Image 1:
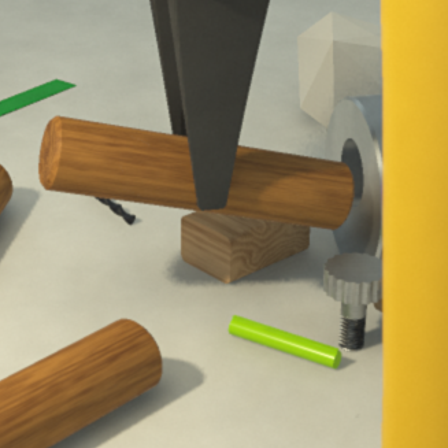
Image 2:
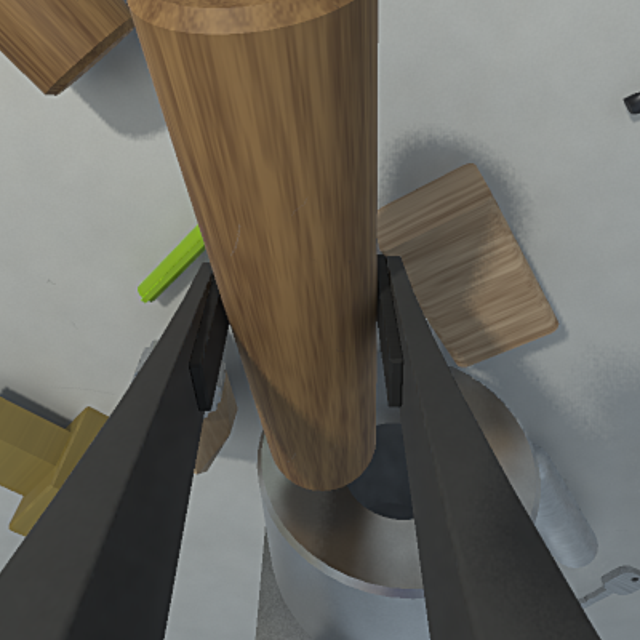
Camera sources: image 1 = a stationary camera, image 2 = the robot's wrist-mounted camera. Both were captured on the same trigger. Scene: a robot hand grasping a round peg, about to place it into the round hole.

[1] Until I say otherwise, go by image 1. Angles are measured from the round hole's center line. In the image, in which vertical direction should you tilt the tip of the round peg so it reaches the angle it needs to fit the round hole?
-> Up
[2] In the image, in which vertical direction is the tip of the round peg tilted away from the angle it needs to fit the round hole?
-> Down
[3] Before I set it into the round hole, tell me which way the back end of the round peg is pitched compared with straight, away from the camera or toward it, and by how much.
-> Toward the camera by 8°
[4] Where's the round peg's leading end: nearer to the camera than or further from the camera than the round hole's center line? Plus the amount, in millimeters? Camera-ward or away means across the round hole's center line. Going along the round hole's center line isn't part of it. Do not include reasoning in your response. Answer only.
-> nearer, 19.7 mm
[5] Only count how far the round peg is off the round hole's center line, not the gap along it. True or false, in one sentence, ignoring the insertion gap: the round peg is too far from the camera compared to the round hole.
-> False, it is not too far from the camera.
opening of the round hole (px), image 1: [352, 172]
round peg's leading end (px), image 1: [340, 196]
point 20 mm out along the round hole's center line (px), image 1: [312, 176]
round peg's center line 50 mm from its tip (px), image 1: [241, 181]
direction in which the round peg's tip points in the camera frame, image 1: [0.90, 0.12, 0.42]
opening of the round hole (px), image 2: [397, 467]
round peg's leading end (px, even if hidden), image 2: [322, 437]
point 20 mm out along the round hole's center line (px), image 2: [398, 423]
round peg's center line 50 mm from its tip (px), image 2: [308, 346]
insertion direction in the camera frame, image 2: [0.06, 0.86, 0.50]
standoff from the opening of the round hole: 13.1 mm
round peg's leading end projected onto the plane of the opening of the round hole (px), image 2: [324, 465]
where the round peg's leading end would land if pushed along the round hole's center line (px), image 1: [367, 194]
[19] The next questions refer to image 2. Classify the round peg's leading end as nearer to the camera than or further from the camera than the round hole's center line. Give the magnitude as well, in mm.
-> 0.0 mm
